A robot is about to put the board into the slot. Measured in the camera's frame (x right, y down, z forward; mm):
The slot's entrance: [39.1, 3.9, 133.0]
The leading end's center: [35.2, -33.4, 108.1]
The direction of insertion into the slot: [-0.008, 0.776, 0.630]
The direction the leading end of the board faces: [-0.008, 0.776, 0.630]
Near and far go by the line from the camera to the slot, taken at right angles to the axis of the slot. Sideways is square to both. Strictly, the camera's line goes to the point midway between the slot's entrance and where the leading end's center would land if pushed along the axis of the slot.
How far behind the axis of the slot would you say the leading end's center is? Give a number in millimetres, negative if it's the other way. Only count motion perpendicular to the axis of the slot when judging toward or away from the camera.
2.5
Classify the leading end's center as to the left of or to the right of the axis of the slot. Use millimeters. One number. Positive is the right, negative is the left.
-5.4
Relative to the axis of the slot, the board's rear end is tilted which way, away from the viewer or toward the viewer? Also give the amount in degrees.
0°
